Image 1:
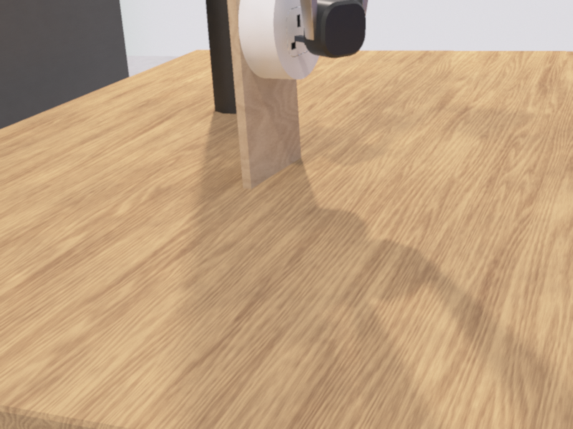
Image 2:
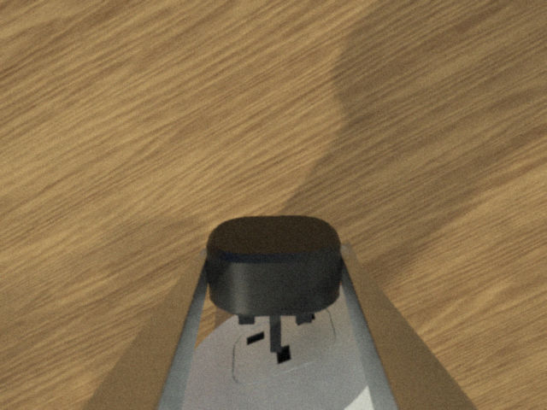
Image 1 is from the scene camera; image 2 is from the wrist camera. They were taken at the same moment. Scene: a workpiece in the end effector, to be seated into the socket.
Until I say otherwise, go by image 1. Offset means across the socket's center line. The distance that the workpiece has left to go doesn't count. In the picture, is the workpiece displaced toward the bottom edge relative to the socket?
No

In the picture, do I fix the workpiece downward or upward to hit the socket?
Fix it downward in the picture.

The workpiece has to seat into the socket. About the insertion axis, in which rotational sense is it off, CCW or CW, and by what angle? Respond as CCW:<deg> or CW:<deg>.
CW:2

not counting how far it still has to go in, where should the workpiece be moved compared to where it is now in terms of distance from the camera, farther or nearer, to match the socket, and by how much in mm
farther, 0.9 mm

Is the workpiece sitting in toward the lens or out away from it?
in

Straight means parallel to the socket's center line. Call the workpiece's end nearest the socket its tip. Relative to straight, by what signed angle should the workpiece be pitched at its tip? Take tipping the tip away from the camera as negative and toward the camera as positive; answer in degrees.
+21°

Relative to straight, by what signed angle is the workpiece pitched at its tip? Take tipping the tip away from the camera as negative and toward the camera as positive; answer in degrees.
-21°

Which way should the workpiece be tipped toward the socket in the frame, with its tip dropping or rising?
dropping

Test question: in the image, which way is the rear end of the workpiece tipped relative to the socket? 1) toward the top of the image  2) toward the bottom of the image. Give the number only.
2

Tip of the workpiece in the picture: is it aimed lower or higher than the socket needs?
higher
